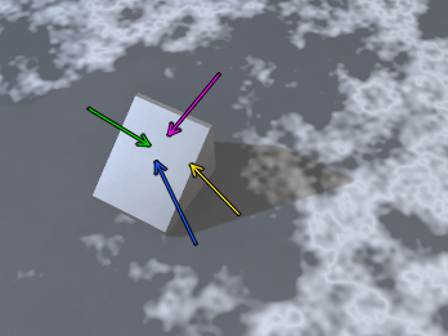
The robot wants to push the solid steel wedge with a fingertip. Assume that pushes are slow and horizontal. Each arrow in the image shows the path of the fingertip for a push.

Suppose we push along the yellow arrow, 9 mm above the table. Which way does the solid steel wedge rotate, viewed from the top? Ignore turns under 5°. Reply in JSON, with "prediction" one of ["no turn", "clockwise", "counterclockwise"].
{"prediction": "counterclockwise"}
